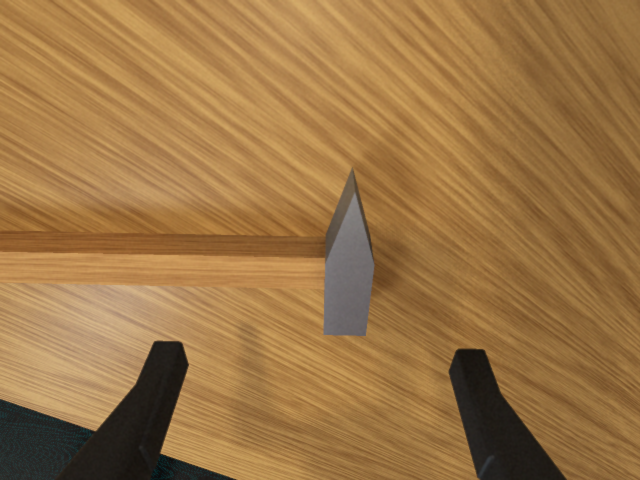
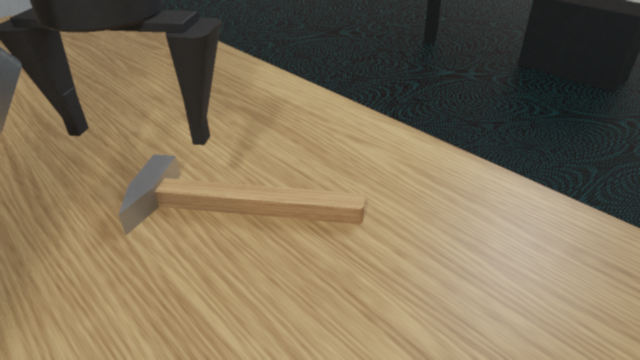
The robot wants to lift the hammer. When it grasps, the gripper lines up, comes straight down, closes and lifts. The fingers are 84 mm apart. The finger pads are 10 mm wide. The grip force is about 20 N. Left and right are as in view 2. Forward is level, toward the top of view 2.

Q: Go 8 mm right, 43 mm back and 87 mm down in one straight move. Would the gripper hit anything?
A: Yes.
